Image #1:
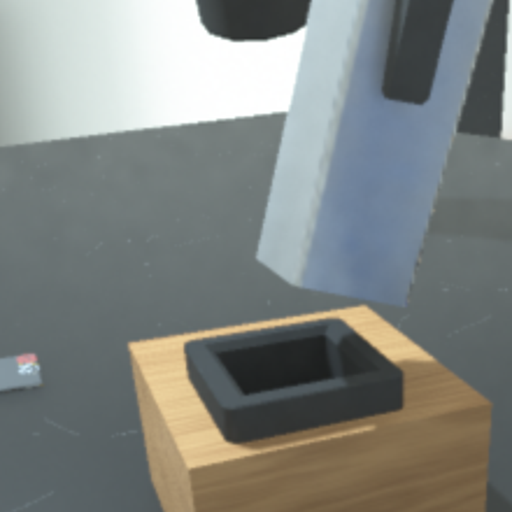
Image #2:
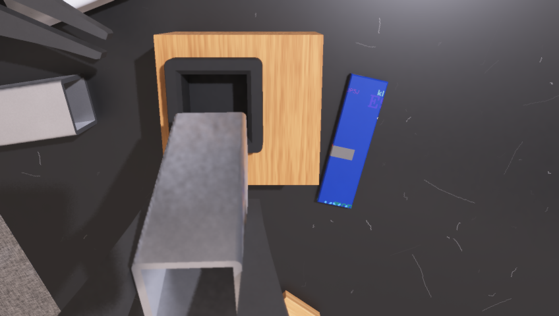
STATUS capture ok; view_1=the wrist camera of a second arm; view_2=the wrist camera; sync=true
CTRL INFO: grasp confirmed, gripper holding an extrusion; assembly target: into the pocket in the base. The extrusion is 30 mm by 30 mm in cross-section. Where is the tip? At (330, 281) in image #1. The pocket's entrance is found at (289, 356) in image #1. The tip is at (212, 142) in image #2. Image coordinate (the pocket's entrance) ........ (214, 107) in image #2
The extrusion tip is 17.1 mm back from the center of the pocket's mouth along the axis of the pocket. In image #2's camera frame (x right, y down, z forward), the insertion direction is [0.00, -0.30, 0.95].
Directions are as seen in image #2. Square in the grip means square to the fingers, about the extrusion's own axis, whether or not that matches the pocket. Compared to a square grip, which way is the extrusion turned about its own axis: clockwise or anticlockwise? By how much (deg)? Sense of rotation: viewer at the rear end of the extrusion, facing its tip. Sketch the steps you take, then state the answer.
Across its tip, its midline runs from (178, 143) to (247, 141)
Square in the fingers, that would run from (178, 143) to (247, 141)
So it's rolled about 0°
Final answer: 0 degrees
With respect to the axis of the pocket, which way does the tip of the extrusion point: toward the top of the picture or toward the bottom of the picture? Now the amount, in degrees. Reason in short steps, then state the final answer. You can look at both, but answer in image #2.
Tip at (212, 142)
50 mm back along its center line: (201, 223)
If it were straight, that would be at (191, 183)
The difference has a component of 43.0 px toward the bottom of the picture
At about 2.73 px/mm, that's 43.0 / 2.73 = 15.8 mm
Its rear end leans asin(15.8 / 50) = 18° that way, so its tip points toward the top of the picture
Final answer: 18 degrees up
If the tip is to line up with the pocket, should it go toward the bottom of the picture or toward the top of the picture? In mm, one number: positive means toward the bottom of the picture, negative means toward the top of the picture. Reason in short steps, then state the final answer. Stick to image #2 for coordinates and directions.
Tip at (212, 142), pocket at (214, 107)
Gap along the axis ≈ 17.1 mm
Pushed straight in, it lands at (217, 132)
Its miss has a component of 25.0 px toward the bottom of the picture
Scale that way ≈ 2.09 px/mm
Offset = 25.0 / 2.09 = 12.0 mm
Final answer: -12.0
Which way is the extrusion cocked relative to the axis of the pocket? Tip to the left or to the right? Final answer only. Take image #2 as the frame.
left
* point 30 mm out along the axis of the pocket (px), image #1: (280, 235)
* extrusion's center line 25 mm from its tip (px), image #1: (355, 177)
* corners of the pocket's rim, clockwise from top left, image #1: (213, 345), (324, 327), (369, 368), (246, 391)
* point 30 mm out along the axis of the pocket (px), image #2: (204, 122)
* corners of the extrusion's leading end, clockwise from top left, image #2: (173, 113), (246, 112), (248, 169), (182, 170)
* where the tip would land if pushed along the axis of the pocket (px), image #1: (332, 347)
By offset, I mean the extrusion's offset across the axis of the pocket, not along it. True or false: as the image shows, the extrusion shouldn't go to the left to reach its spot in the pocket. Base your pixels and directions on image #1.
False
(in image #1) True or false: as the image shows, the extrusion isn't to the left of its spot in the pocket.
True
